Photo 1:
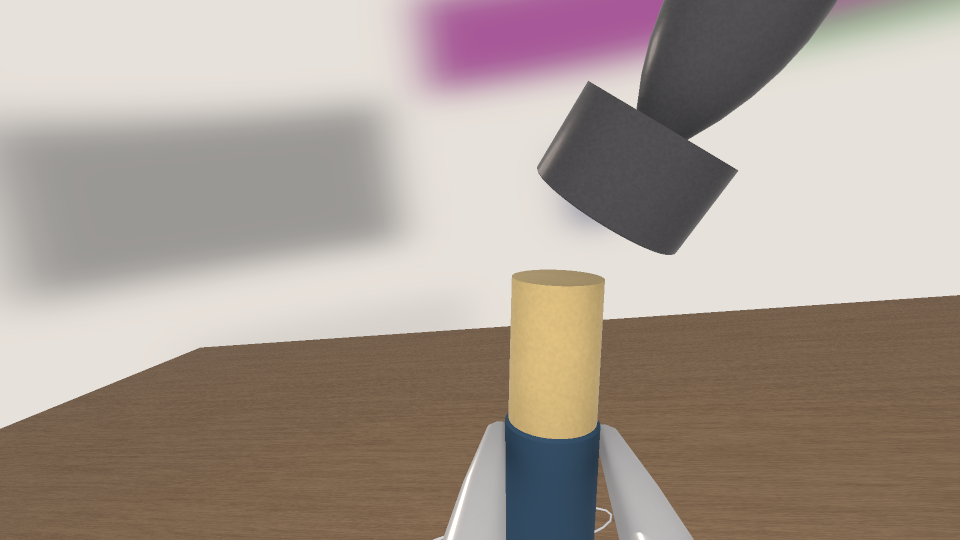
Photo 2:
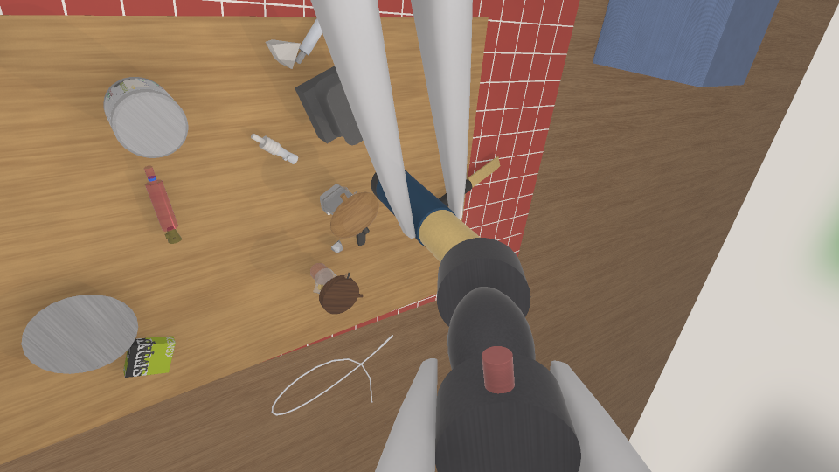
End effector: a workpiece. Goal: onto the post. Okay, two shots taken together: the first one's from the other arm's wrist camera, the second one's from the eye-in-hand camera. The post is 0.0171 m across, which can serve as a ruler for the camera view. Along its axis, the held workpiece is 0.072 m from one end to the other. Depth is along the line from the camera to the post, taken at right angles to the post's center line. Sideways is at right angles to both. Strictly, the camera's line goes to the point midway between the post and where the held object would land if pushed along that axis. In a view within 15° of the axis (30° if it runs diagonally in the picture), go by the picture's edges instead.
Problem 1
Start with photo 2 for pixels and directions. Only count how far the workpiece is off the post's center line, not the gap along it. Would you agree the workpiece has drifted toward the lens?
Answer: Yes
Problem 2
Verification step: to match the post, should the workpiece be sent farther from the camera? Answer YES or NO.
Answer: YES
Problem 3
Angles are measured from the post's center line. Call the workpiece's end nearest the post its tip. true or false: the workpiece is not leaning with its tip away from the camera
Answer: false
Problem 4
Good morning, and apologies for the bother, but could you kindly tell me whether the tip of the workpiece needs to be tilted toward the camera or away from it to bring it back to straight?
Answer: Toward
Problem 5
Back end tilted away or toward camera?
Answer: toward
